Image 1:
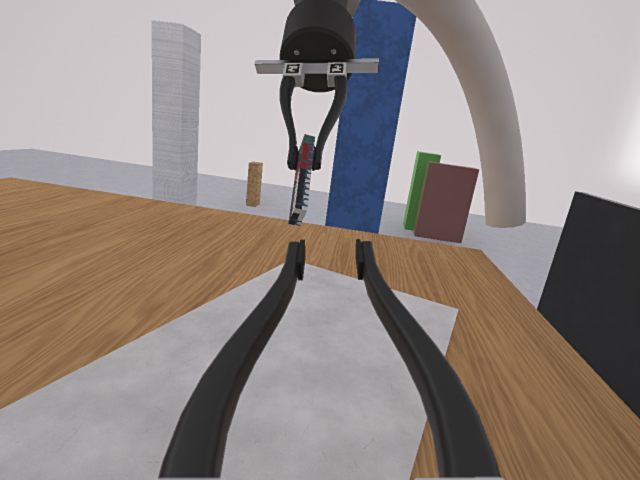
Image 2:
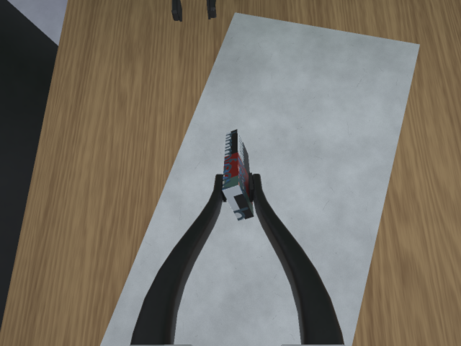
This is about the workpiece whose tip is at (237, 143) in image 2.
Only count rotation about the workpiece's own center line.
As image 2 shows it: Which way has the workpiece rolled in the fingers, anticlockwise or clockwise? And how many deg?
Anticlockwise, 21.1°
